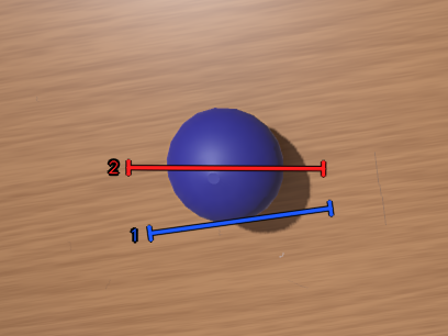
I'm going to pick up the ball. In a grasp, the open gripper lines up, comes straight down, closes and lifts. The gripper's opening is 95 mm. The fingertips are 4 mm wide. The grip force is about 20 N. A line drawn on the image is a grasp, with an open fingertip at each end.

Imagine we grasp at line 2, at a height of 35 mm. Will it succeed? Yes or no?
Yes
